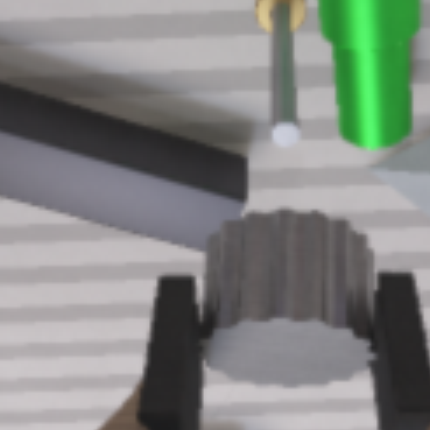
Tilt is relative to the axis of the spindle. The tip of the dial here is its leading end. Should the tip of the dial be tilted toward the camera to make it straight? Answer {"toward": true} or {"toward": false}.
{"toward": false}

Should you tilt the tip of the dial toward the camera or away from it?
away

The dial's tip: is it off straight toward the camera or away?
Toward, by 21°.

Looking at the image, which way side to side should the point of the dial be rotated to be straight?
Left

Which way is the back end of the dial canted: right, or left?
It's canted left.

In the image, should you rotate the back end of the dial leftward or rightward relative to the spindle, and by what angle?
Rightward, 3°

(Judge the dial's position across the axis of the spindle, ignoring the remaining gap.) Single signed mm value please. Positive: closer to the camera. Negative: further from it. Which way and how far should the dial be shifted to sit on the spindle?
2.9

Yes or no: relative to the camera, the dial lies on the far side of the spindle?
Yes
